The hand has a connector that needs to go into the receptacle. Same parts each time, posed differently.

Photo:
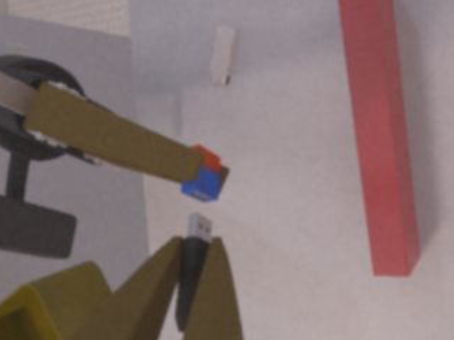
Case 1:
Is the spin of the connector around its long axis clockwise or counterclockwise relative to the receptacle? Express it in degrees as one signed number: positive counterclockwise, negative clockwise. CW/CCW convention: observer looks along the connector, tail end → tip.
-2

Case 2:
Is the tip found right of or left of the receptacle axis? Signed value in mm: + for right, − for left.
1

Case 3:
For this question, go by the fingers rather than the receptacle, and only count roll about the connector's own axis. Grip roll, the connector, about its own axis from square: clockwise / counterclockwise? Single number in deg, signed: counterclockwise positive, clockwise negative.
30

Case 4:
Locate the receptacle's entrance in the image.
(200, 196)

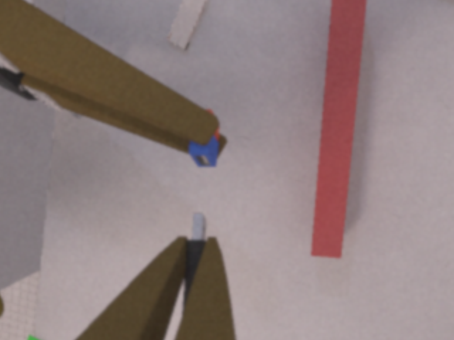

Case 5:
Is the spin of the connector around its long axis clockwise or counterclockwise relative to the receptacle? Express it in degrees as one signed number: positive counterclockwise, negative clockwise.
-7

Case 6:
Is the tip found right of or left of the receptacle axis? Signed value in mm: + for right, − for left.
1

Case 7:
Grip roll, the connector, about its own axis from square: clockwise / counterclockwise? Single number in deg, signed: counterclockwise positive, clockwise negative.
0

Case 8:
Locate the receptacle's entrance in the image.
(203, 160)

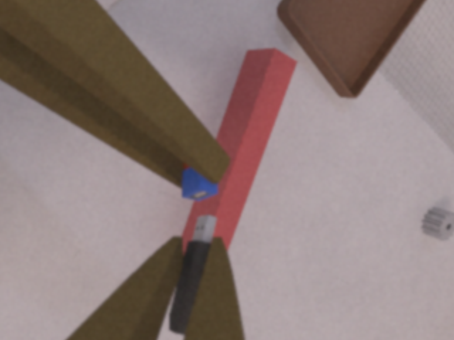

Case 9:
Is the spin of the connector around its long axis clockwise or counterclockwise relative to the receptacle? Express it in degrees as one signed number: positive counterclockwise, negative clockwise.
6

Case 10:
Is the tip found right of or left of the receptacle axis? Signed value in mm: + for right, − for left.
4

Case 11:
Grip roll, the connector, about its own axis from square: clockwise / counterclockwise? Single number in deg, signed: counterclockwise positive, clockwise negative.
-31

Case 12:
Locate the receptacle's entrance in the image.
(199, 195)
